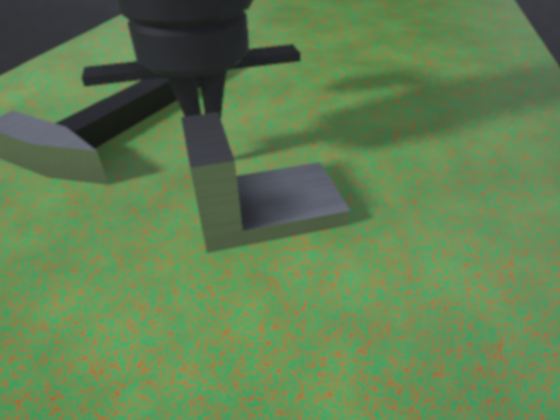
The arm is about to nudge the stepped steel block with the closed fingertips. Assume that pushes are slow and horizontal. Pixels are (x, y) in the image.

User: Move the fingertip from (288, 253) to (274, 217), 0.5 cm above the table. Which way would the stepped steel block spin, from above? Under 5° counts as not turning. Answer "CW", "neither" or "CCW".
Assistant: CCW
